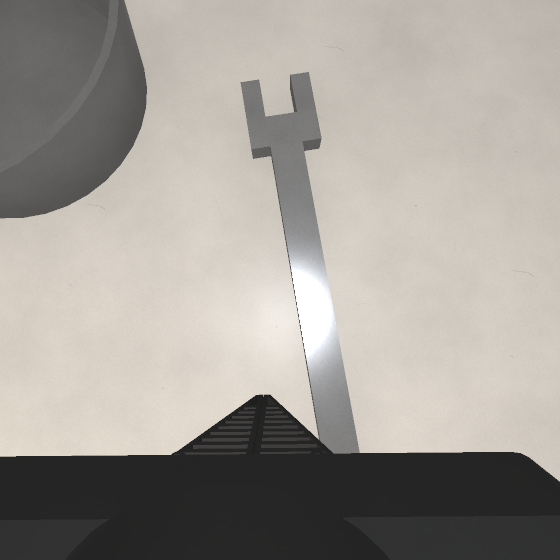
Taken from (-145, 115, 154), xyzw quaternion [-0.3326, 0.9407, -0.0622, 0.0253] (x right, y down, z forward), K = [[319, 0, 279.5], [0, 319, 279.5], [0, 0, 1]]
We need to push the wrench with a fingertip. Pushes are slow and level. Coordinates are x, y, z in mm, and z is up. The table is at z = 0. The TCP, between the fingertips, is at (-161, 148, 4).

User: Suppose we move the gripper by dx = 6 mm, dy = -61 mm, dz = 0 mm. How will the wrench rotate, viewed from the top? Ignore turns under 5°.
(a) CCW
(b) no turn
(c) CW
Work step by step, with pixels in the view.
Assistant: The push goes from (263, 401) to (336, 288).
In the view, it goes mostly up.
The center of mass is at (303, 244).
The push's line passes right of the center of mass.
Pushing up, right of the center of mass, turns it counterclockwise.
Answer: a
